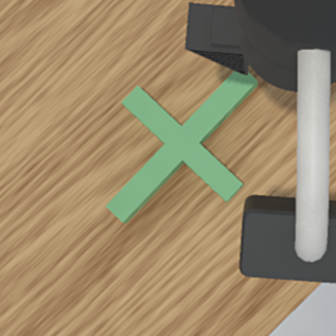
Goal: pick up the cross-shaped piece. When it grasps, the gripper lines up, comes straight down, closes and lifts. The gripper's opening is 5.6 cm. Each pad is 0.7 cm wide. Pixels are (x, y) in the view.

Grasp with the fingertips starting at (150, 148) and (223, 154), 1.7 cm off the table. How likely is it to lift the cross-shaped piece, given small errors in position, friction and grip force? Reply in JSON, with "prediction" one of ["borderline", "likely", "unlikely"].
{"prediction": "borderline"}
